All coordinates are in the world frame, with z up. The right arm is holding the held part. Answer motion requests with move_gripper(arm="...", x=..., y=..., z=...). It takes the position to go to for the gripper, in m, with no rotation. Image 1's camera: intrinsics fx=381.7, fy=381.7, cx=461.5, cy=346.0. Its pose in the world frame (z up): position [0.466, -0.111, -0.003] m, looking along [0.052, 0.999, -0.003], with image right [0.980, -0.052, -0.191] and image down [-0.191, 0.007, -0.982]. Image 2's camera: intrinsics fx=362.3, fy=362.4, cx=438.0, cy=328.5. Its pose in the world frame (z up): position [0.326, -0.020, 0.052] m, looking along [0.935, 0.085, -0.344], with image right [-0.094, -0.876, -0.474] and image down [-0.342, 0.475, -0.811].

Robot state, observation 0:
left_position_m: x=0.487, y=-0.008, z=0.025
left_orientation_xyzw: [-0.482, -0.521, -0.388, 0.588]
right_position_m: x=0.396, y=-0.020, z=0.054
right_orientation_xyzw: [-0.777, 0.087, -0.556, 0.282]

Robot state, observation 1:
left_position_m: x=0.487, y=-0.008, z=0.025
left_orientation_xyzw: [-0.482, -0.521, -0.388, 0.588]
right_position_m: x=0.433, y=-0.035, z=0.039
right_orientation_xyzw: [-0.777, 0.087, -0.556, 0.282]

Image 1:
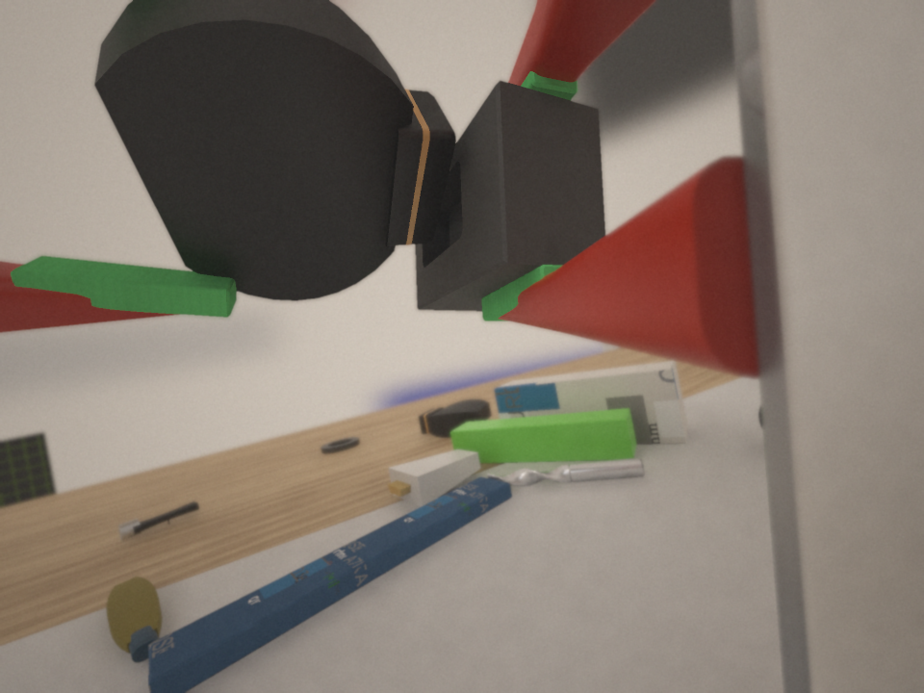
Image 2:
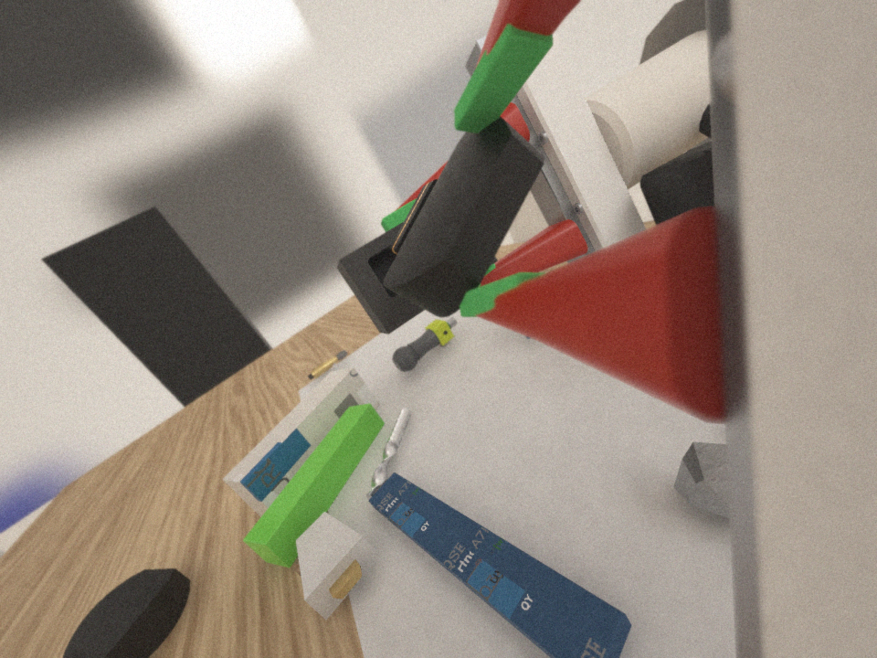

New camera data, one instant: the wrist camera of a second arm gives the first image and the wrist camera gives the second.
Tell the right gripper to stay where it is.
move_gripper(arm="right", x=0.433, y=-0.035, z=0.039)
